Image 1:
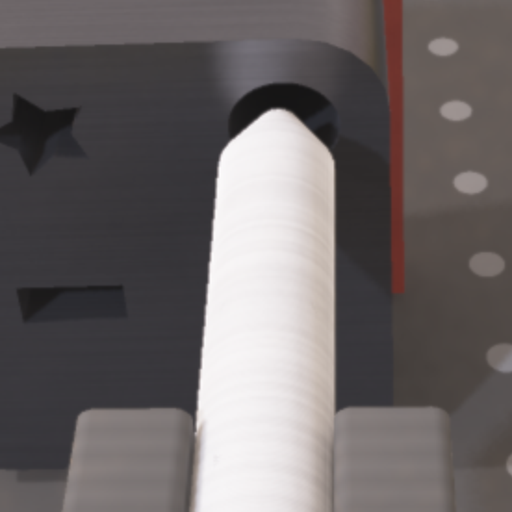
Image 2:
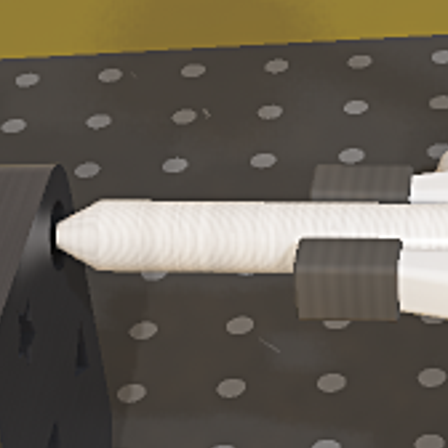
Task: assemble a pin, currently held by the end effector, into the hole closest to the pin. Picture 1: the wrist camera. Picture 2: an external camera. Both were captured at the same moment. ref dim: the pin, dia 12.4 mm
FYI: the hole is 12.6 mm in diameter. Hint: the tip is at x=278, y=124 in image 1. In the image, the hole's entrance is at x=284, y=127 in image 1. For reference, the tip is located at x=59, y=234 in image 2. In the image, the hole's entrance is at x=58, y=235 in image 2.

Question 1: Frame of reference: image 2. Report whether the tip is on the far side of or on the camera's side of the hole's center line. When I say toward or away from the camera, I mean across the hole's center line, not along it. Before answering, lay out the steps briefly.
Image 2: tip at x=59, y=234, hole at x=58, y=235
Image 1: tip at x=278, y=124, hole at x=284, y=127
Let g be the gap along the axis, d the offset away from image 2's camera, and s the offset downward in image 2
s ≈ -0.1 mm
In image 2 it looks 0.0 mm out along the axis: 0.97 g + 0.25 d = 0.0
In image 1 it looks -0.6 mm across the axis (right is positive): 0.85 d - 0.53 s = -0.6
Solving: g = 0.2 mm, d = -0.8 mm
Final answer: Camera's side
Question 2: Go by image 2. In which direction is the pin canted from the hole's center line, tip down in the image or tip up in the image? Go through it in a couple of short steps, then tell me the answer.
Tip at x=59, y=234
50 mm back along its center line: x=343, y=238
If it were straight, that would be at x=343, y=228
The difference has a component of 10.5 px down in the image
At about 5.75 px/mm, that's 10.5 / 5.75 = 1.8 mm
Its rear end leans asin(1.8 / 50) = 2° that way, so its tip points up in the image
Final answer: Up
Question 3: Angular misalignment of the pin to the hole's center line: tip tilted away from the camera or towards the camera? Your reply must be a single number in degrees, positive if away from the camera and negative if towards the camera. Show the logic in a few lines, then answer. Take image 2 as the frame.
If it were straight, the pin would be seen about 76° from end-on
It's seen about 77° from end-on
Its rear end leans 77 - 76 = 1° away from the camera, so its tip points towards the camera
Final answer: -1
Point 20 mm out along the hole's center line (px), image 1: x=280, y=250
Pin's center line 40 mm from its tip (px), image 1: x=266, y=412
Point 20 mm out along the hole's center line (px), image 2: x=171, y=232
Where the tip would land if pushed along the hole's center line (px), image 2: x=57, y=235
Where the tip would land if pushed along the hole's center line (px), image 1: x=278, y=123
